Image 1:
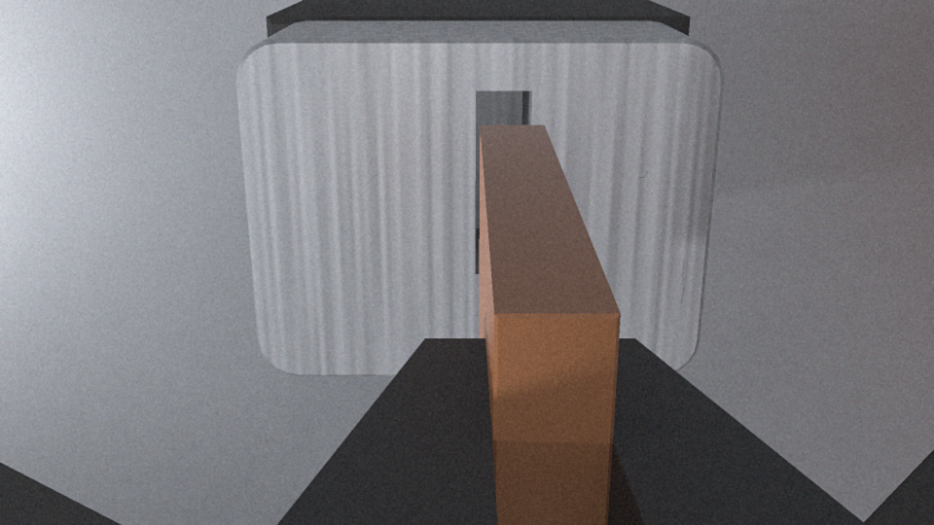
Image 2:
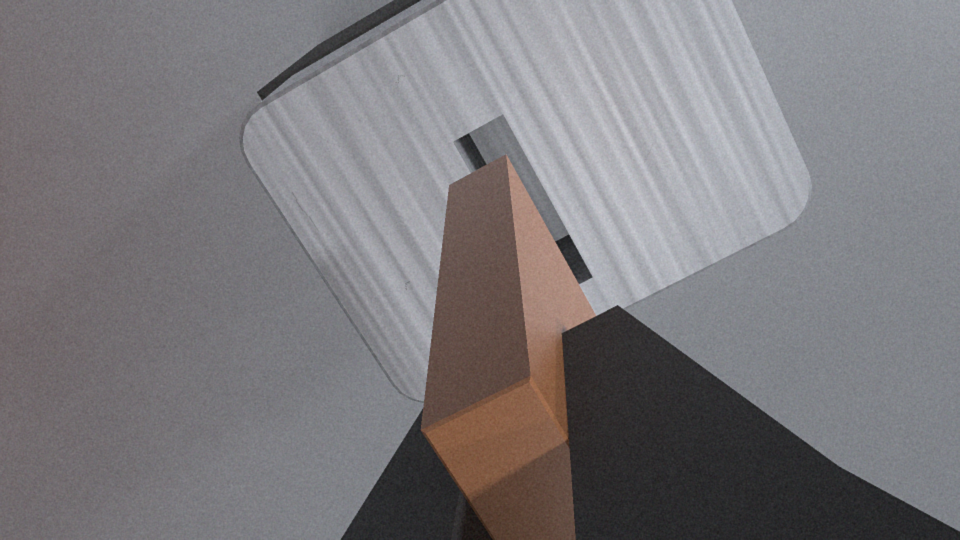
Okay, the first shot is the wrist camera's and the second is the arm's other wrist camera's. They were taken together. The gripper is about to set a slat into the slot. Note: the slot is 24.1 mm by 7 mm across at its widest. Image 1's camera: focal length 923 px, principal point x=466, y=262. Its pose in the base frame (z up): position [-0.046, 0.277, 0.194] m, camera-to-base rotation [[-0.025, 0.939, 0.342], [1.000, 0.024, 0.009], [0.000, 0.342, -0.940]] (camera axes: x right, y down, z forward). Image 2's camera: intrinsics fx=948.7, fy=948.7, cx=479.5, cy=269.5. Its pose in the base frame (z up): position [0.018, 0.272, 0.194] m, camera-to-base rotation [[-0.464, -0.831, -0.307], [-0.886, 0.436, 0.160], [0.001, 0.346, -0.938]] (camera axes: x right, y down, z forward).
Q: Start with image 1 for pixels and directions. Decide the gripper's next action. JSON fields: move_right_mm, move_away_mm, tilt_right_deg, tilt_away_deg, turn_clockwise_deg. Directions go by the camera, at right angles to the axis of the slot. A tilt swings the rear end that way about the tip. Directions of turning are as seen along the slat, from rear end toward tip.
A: {"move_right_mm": -0.1, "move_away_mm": 0.0, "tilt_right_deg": 0, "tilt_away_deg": 0, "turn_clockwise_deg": 0}
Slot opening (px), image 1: x=502, y=185
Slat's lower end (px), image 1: x=510, y=234
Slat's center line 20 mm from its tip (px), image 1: x=520, y=305
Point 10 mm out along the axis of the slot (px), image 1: x=505, y=208
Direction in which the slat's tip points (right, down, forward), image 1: [0.00, -0.34, 0.94]
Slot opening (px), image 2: x=524, y=211
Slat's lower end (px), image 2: x=532, y=264
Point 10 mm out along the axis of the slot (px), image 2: x=528, y=236
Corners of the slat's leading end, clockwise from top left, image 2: x=449, y=184, x=506, y=153, x=610, y=340, x=556, y=367
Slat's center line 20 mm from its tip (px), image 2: x=544, y=344
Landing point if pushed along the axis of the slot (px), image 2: x=523, y=211
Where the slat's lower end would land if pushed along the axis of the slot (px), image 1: x=503, y=186
